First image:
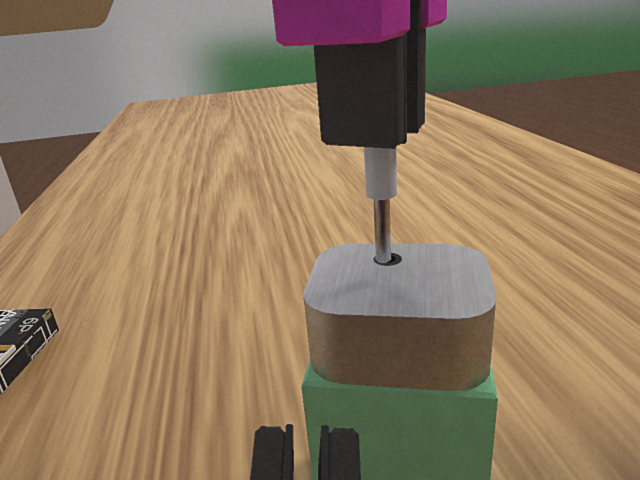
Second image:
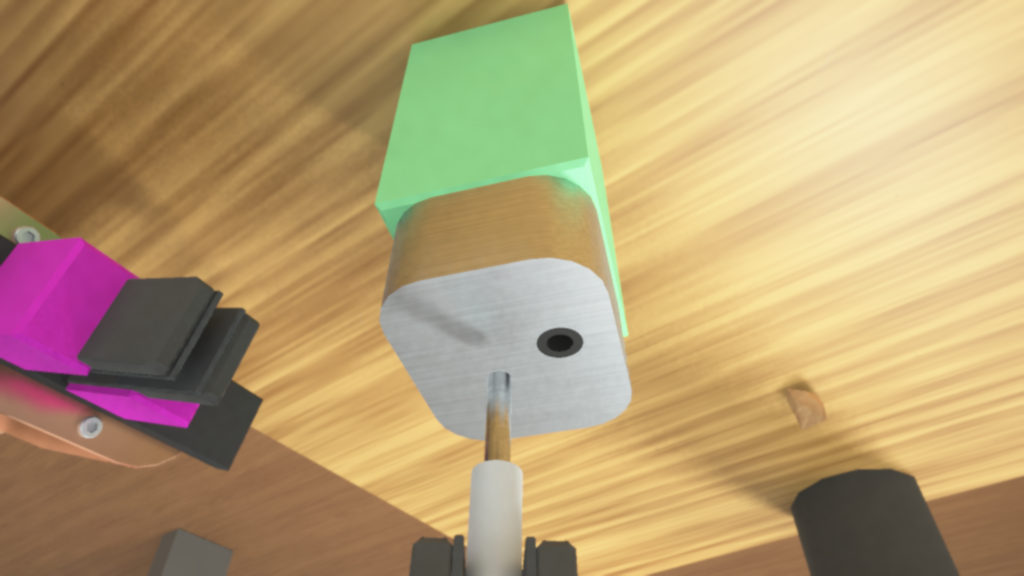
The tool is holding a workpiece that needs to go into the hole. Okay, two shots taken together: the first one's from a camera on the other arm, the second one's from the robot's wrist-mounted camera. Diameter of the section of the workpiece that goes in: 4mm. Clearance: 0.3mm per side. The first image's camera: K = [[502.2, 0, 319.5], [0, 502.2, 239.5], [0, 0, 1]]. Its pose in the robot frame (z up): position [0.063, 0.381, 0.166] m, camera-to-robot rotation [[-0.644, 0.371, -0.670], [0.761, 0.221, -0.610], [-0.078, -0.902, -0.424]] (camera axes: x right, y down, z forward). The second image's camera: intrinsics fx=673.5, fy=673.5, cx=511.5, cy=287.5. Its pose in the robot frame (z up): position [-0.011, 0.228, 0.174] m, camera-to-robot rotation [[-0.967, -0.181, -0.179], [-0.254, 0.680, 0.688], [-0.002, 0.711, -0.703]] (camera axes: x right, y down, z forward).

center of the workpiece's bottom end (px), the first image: [383, 260]
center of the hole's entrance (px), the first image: [387, 259]
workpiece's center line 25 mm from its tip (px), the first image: [380, 166]
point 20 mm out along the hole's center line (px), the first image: [386, 191]
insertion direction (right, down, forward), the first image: [0.08, 0.90, 0.42]
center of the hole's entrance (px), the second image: [559, 342]
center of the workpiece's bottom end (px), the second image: [499, 375]
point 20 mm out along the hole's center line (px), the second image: [566, 446]
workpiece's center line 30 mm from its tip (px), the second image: [494, 553]
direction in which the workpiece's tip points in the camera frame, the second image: [0.01, -0.71, 0.70]
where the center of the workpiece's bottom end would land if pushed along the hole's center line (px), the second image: [500, 351]
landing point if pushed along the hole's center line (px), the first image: [383, 277]

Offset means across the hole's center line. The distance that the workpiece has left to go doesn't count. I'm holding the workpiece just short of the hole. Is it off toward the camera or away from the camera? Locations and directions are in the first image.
It's off toward the camera.

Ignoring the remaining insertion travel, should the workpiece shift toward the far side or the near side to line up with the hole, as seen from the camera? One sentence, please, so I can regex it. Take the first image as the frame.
It should shift toward the far side.

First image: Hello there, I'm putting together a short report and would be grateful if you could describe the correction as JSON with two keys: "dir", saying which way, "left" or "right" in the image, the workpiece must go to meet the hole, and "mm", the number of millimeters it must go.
{"dir": "right", "mm": 1.1}

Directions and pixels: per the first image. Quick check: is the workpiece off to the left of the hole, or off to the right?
It's off to the left.

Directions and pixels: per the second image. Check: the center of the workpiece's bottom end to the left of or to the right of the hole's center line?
left

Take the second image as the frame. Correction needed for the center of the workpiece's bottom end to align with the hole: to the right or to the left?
right
